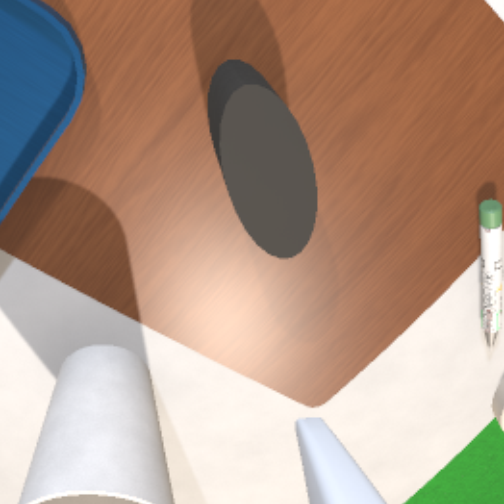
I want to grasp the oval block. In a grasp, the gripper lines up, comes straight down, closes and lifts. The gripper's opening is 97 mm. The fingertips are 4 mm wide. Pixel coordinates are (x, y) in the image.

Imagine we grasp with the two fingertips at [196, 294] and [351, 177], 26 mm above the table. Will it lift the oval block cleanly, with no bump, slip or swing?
No.
